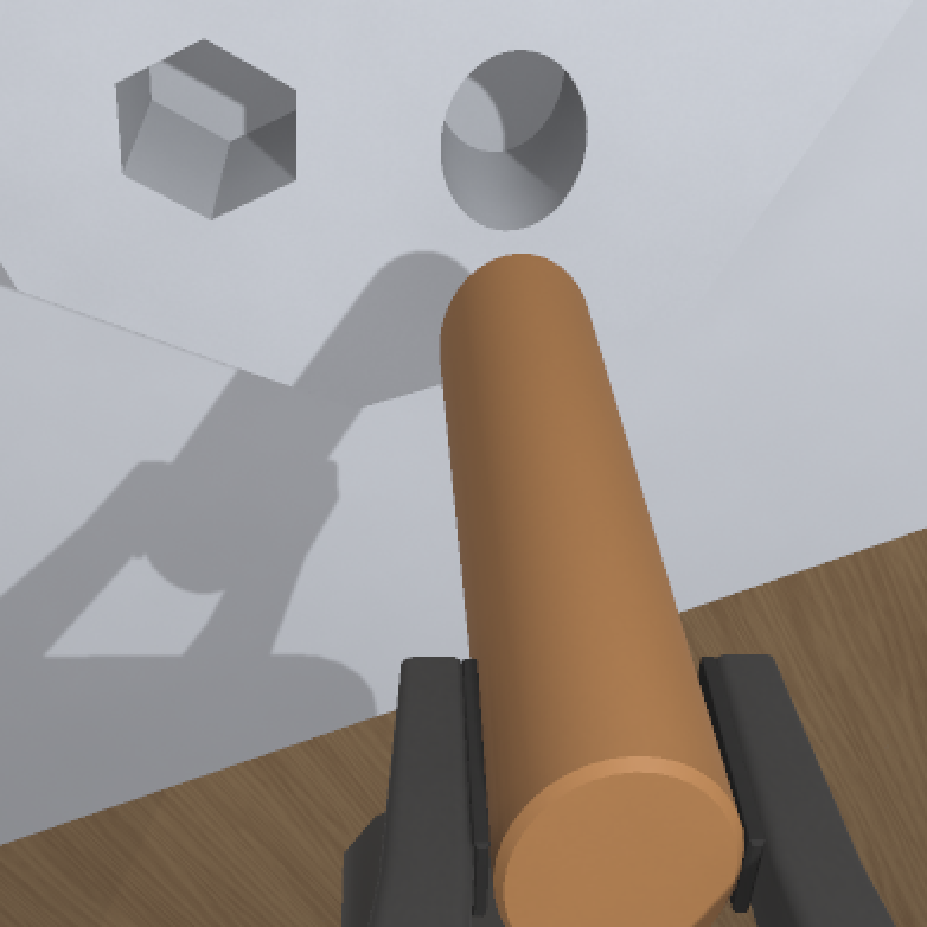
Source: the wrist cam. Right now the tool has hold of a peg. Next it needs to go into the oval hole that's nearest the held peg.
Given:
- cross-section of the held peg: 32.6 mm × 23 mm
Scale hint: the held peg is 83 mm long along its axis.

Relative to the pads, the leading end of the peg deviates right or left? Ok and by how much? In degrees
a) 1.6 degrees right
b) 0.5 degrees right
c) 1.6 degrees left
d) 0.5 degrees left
c

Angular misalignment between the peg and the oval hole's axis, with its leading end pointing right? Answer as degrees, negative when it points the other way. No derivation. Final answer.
-1.4

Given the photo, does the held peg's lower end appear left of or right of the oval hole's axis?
left

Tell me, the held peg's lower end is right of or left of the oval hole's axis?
left

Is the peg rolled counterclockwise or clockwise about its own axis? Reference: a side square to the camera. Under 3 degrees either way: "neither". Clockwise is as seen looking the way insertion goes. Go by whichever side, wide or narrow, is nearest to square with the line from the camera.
clockwise

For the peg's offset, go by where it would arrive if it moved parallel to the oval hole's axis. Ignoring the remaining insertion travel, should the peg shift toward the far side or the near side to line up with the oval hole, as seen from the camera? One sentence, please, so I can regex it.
It should shift toward the near side.

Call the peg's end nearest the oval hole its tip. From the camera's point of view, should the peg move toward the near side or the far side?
Toward the near side.

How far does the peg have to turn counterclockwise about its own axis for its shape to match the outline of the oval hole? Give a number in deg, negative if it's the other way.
-2.8

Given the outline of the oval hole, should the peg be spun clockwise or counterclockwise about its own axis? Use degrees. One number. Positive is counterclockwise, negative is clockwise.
-2.8
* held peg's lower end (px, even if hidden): (514, 341)
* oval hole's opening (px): (513, 144)

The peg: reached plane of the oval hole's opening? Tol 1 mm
no
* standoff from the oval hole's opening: 32.0 mm
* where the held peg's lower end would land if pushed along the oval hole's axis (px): (497, 230)
